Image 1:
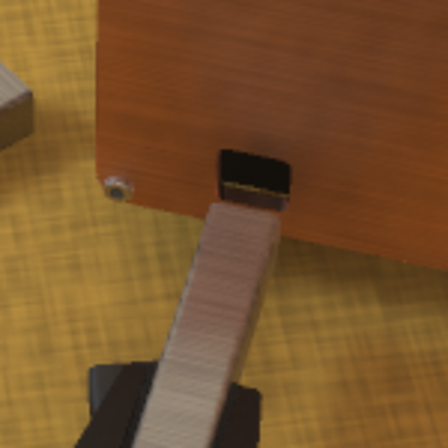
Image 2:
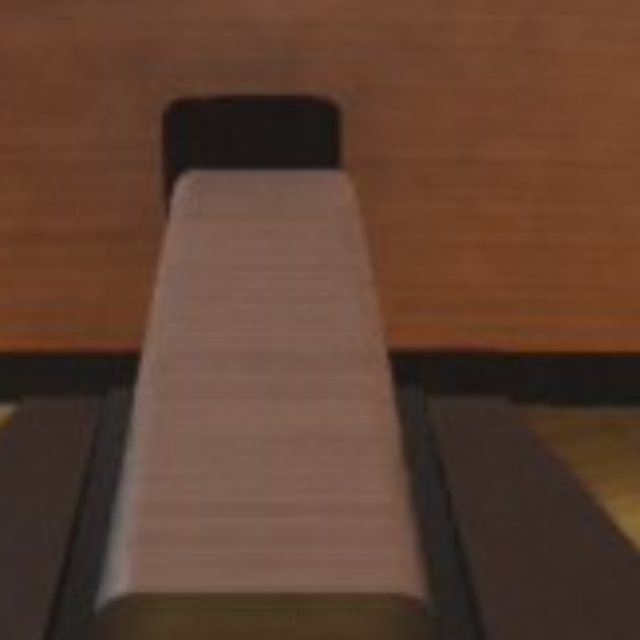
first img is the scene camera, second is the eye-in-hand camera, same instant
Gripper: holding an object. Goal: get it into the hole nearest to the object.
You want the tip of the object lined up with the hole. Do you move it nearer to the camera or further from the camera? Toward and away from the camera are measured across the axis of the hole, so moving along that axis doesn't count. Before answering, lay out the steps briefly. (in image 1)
Image 1: tip at [244, 231], hole at [252, 180]
Image 2: tip at [264, 255], hole at [253, 183]
Let g be the gap along the axis, d the offset away from image 1's camera, and s the offset to the right in image 1
s ≈ 1.6 mm
In image 1 it looks 11.0 mm out along the axis: 0.75 g + 0.66 d = 11.0
In image 2 it looks 6.2 mm out along the axis: 0.26 g + 0.96 d + 0.12 s = 6.2
Solving: g = 12.0 mm, d = 3.0 mm
Final answer: nearer
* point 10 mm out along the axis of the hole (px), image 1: [242, 214]
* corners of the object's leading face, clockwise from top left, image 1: [210, 200], [280, 215], [276, 262], [208, 247]
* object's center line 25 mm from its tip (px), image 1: [216, 319]
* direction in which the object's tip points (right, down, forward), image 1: [0.26, -0.70, 0.66]
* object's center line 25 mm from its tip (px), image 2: [264, 359]
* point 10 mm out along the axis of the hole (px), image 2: [252, 213]
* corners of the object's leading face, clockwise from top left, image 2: [173, 169], [355, 169], [352, 339], [177, 339]
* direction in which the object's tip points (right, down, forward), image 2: [0.00, -0.43, 0.90]
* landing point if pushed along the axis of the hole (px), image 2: [264, 217]
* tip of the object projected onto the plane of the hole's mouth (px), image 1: [256, 191]
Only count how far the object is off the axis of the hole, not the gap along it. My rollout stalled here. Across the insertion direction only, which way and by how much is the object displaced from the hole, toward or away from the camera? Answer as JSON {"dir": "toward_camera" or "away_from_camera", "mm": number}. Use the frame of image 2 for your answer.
{"dir": "away_from_camera", "mm": 3.2}
